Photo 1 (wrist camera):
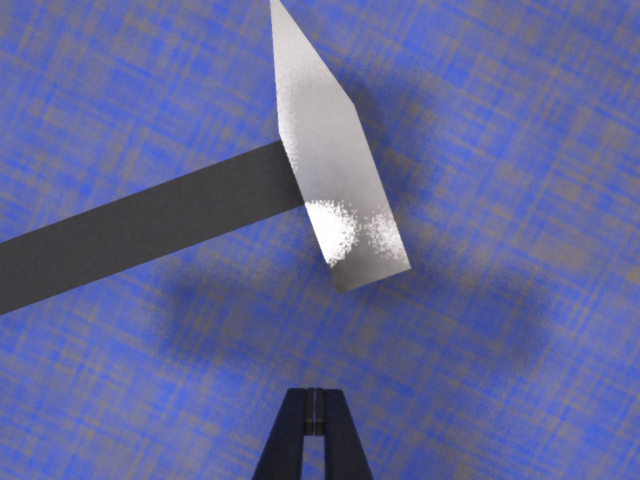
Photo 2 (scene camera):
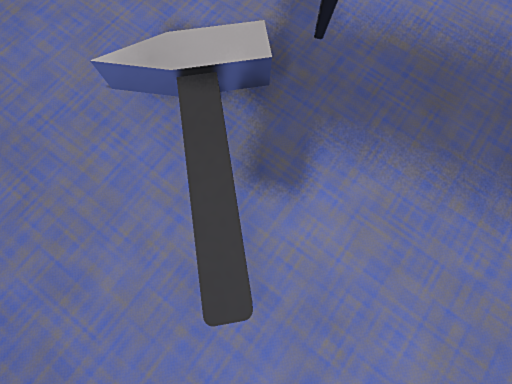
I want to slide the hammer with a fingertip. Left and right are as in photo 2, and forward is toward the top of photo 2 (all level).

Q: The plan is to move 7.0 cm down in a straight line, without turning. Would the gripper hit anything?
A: Yes
